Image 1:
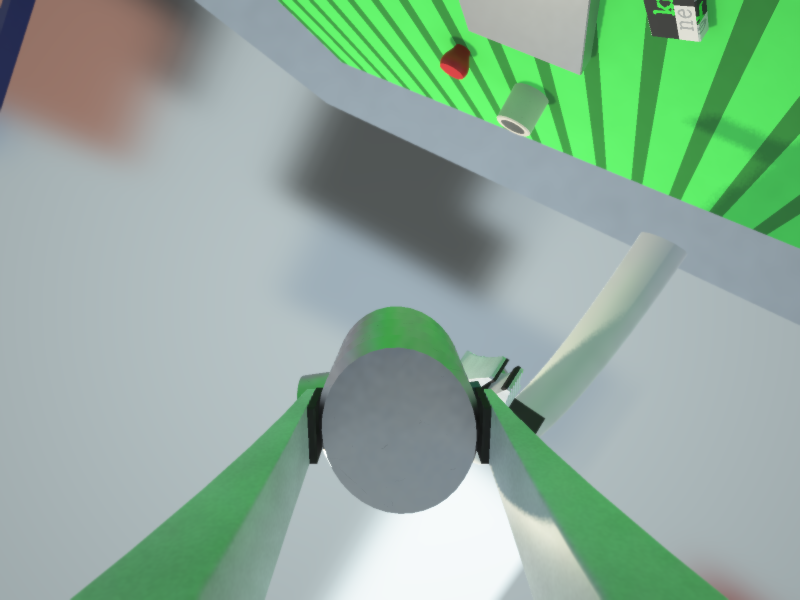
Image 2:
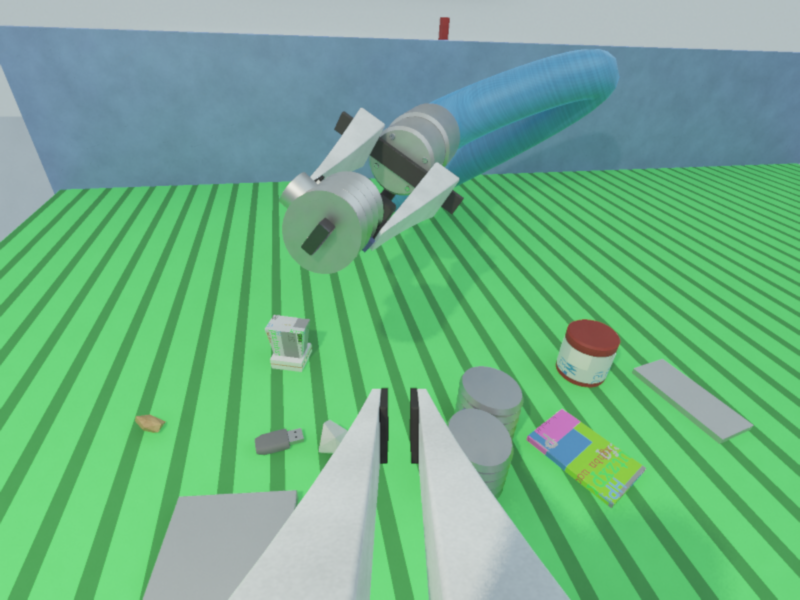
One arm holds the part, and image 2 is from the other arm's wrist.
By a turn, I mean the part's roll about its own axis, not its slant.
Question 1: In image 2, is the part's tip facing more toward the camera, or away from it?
toward
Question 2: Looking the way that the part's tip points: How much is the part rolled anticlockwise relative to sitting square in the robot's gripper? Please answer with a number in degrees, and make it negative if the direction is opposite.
8.4
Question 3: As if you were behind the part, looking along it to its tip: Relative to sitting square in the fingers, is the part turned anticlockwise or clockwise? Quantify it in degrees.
anticlockwise, 8.4°
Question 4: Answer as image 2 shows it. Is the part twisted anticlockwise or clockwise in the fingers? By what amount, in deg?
clockwise, 8.4°
